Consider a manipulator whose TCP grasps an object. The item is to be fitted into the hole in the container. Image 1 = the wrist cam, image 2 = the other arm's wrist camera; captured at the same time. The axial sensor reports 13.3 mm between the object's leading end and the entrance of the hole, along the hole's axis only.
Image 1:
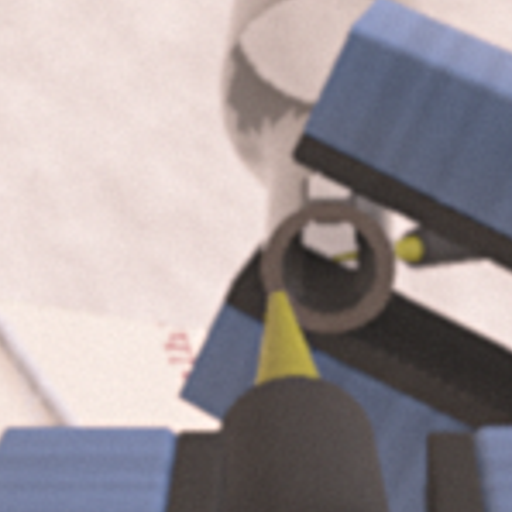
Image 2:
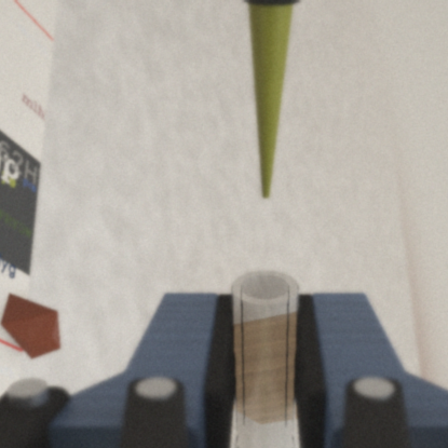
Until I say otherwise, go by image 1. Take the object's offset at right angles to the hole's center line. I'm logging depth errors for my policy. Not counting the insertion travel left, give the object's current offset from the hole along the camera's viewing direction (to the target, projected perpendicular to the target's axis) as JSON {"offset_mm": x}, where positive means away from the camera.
{"offset_mm": -1.8}

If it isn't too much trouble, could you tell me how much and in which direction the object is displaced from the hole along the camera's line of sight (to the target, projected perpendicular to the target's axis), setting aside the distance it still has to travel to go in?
1.8 mm toward the camera

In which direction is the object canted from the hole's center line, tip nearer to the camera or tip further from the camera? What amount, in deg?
0°
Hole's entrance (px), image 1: (329, 268)
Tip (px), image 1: (277, 299)
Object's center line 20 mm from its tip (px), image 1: (289, 397)
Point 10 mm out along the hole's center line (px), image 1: (329, 309)
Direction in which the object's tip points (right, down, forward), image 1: [-0.08, -0.43, 0.90]
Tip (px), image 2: (265, 196)
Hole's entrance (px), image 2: (265, 286)
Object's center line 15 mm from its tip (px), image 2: (268, 98)
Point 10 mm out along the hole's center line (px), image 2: (265, 228)
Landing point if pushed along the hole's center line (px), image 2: (265, 273)
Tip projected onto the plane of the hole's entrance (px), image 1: (281, 244)

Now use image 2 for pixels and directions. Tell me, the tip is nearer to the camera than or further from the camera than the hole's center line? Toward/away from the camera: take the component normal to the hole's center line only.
Further
